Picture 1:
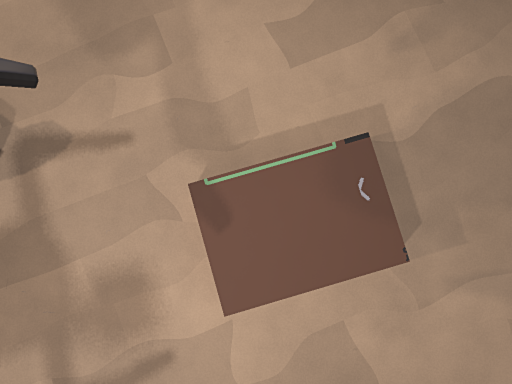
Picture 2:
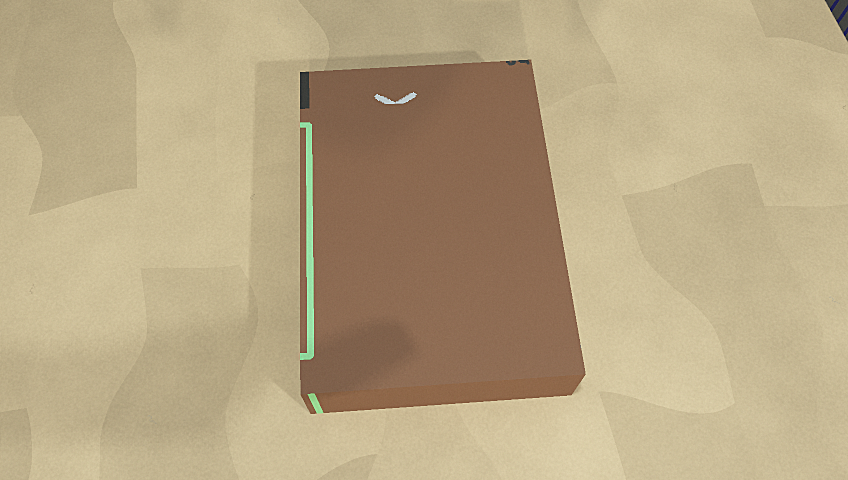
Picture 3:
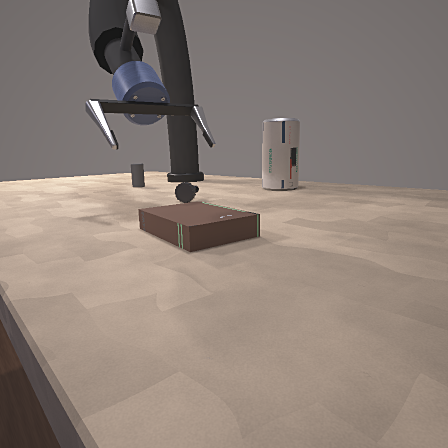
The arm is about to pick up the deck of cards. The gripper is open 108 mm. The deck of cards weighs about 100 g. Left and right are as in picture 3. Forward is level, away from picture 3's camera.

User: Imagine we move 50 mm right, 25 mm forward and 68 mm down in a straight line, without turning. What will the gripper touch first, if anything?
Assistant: Nothing
